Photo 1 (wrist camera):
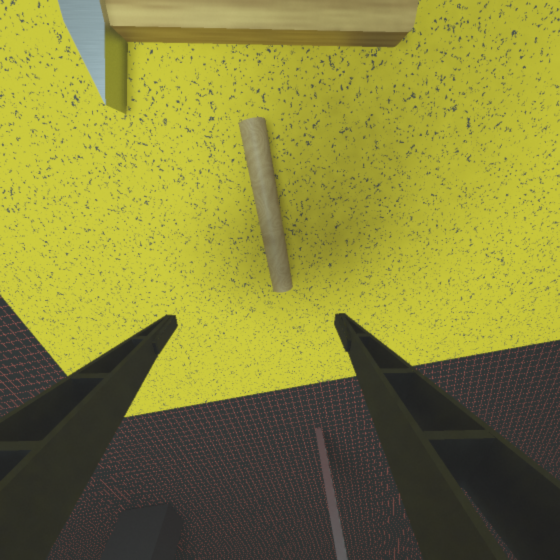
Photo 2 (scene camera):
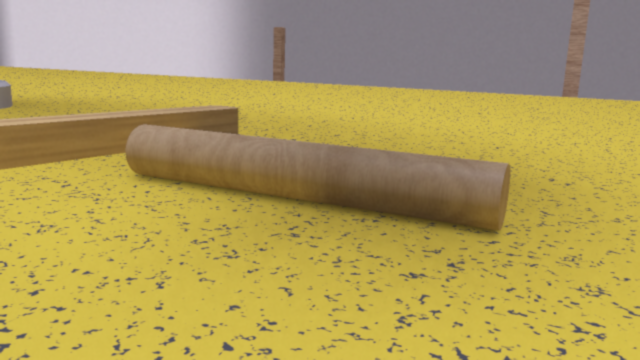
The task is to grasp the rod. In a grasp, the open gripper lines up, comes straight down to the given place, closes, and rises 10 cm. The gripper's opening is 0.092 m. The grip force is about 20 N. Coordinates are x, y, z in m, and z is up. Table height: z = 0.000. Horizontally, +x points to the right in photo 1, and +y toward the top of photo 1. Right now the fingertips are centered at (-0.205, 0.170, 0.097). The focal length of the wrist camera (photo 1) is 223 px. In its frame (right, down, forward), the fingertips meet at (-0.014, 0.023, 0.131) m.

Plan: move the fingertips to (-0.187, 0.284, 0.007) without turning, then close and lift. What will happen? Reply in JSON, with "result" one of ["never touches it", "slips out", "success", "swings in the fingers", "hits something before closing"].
{"result": "success"}

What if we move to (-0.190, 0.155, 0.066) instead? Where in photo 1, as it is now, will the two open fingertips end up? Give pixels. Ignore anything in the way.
(218, 312) and (342, 310)

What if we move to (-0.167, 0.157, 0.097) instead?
(243, 336) and (392, 334)
